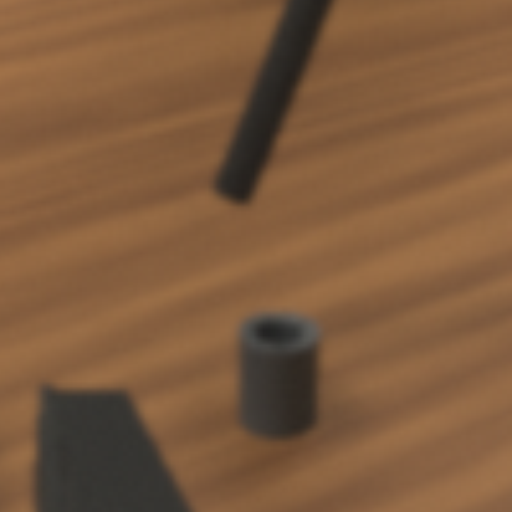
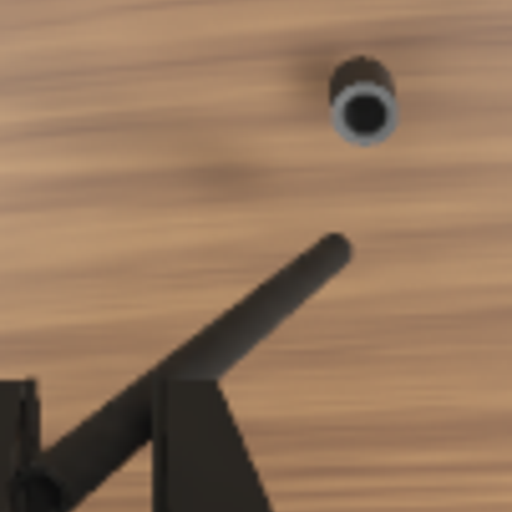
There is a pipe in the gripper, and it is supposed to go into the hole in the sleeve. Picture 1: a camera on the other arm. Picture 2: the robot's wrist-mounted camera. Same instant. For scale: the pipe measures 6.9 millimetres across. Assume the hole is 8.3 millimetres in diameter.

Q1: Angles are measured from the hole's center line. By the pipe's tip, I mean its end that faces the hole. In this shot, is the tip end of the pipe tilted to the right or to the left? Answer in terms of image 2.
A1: It's tilted to the right.
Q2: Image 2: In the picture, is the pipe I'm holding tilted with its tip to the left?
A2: No
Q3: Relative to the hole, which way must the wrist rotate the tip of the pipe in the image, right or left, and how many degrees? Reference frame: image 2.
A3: Left, 14 degrees
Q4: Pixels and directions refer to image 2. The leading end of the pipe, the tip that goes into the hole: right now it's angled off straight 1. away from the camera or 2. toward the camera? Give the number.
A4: 1
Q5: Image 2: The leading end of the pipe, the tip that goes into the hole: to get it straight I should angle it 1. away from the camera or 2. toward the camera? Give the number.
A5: 2
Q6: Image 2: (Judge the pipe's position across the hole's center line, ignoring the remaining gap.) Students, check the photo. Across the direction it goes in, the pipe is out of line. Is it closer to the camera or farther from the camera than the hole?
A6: Farther
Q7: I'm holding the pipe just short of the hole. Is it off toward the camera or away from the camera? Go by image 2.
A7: It's off away from the camera.
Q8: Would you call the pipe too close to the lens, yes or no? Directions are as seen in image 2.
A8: No
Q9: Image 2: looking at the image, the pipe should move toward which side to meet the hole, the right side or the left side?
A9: the right side
